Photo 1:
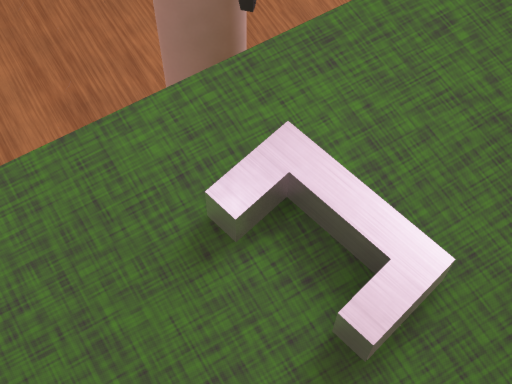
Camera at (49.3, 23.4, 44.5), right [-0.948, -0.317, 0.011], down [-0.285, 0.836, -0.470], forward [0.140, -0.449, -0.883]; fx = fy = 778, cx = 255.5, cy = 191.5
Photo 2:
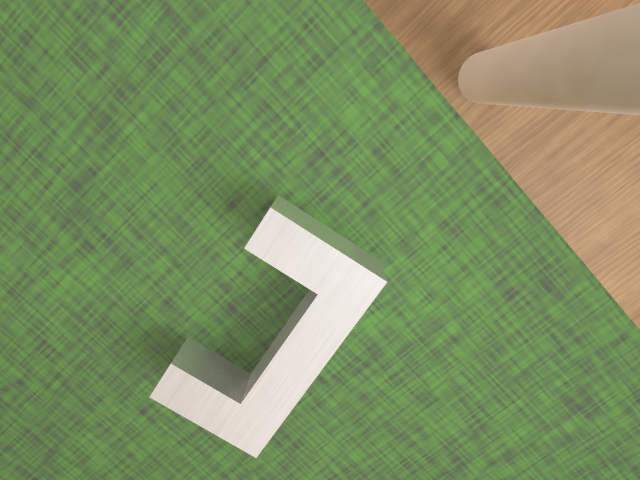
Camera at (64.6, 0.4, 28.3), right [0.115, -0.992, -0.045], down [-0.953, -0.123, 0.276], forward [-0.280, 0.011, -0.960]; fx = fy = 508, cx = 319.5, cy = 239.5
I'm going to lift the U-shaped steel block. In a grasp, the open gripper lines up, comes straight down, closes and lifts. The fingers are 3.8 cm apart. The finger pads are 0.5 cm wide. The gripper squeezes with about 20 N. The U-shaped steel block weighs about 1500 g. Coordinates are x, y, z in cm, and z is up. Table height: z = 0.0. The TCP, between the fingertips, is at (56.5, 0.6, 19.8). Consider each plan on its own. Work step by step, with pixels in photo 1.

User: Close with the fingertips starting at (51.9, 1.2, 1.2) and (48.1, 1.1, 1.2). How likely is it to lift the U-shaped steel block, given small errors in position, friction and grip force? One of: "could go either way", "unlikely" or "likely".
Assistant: Open fingertips: (320, 208) and (380, 225)
Their height above the table: 1.2 cm
Way in: a finger hits the U-shaped steel block at (324, 189).
Answer: unlikely

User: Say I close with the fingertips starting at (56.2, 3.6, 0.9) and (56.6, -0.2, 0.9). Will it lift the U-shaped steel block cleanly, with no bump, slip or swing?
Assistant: Open fingertips: (242, 223) and (256, 171)
Their height above the table: 0.9 cm
Way in: a finger hits the U-shaped steel block at (261, 153).
Answer: No
